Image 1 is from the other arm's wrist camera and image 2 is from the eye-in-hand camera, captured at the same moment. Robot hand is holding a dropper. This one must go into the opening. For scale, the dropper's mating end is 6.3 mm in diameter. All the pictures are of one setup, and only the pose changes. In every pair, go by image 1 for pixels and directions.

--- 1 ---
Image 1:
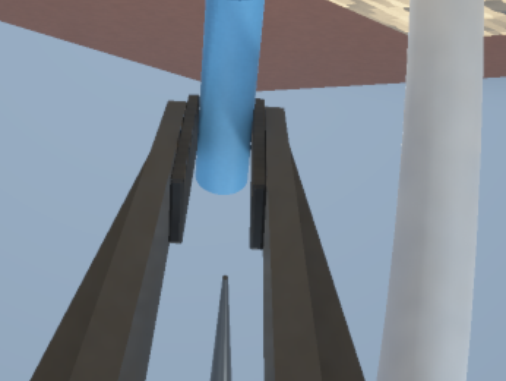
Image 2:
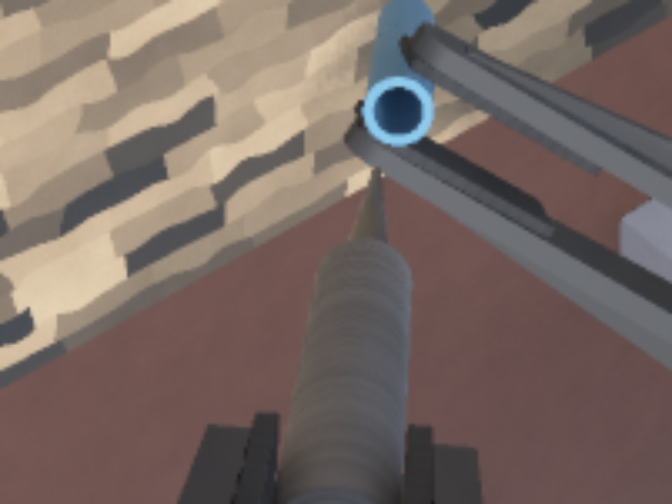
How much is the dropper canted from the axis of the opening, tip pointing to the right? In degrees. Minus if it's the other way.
-2

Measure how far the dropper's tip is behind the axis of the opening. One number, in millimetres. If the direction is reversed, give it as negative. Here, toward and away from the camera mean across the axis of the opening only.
1.2

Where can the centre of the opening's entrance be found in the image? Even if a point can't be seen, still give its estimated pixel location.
(221, 176)

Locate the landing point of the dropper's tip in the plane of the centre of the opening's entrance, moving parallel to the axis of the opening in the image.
(234, 173)

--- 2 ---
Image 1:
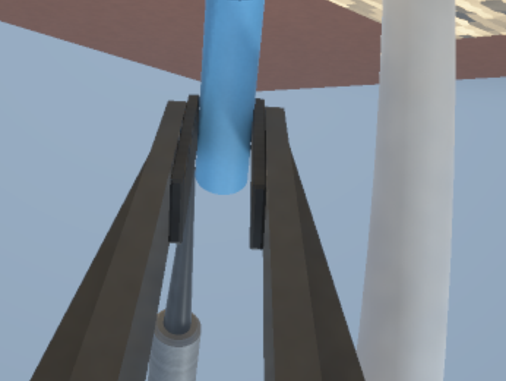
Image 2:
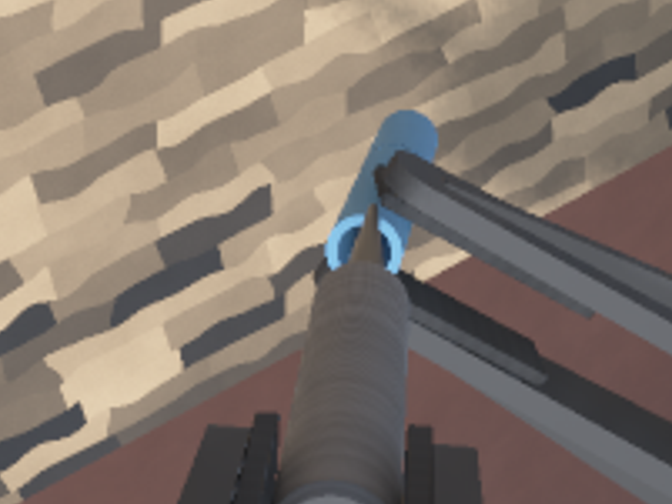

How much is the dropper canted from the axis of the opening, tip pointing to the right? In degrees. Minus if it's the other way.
2

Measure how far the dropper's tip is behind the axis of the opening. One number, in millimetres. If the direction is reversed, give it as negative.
2.5

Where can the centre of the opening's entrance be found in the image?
(221, 176)

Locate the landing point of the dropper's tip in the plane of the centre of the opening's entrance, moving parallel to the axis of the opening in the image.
(192, 165)

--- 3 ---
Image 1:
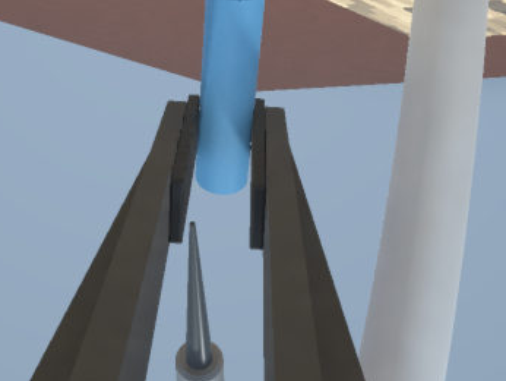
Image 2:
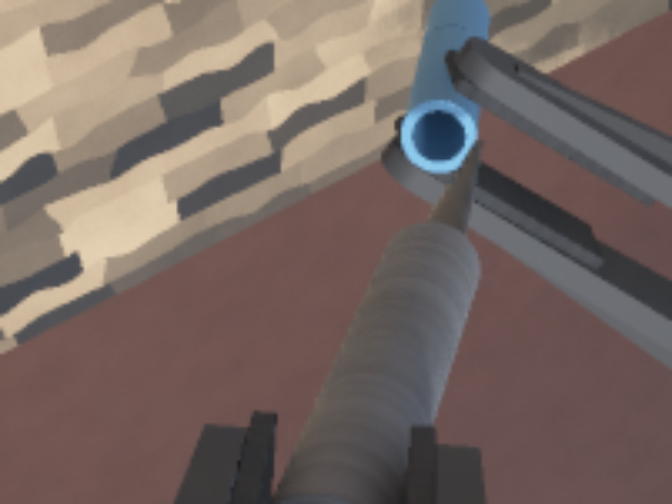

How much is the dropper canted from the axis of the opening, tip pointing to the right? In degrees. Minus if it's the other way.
-4

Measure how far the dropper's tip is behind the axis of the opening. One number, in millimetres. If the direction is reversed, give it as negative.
-3.4

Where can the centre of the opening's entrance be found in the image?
(221, 176)

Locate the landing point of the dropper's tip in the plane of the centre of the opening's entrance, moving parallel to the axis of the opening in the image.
(194, 185)

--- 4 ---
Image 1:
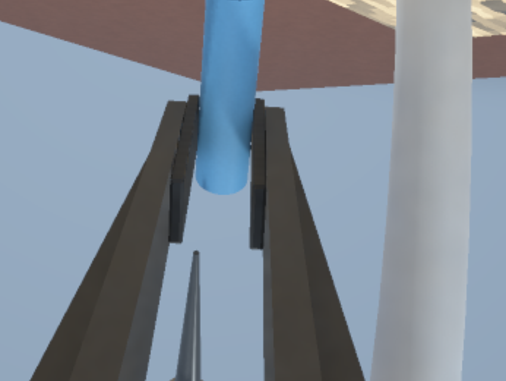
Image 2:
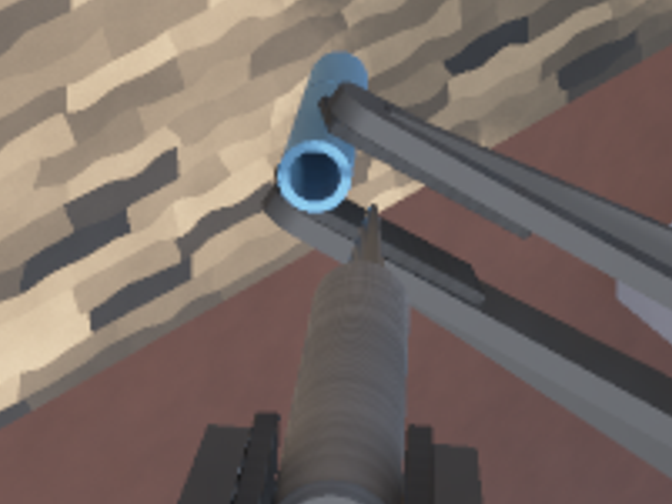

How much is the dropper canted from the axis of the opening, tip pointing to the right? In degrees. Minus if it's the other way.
0

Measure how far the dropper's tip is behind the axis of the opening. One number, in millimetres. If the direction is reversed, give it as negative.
-7.9

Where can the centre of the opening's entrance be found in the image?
(221, 176)

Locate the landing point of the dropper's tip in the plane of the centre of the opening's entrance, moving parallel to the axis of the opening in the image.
(199, 202)

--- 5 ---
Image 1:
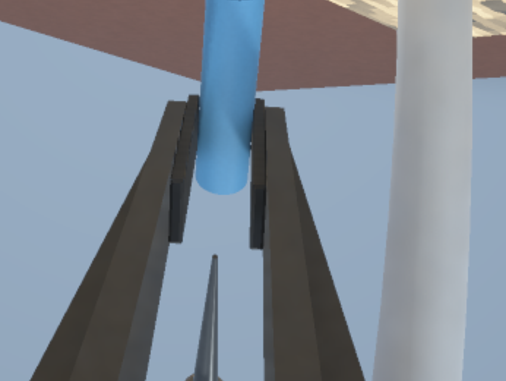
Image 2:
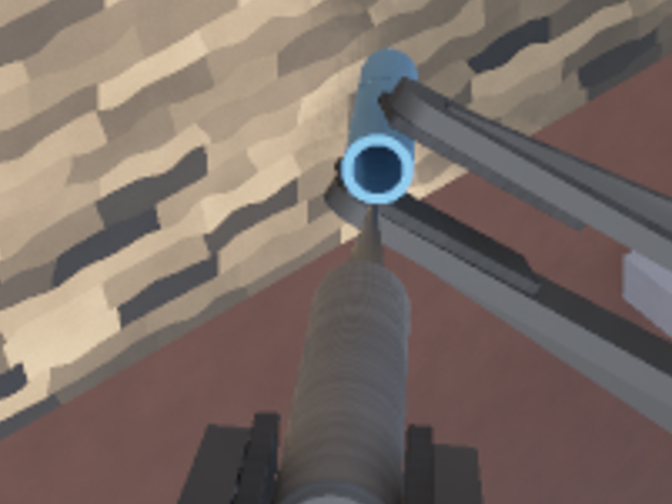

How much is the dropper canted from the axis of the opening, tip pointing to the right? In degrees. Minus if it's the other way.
0

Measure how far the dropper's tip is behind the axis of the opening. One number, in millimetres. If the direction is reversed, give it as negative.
0.0

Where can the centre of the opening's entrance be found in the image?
(221, 176)

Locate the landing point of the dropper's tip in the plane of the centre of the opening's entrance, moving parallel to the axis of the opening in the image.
(221, 176)
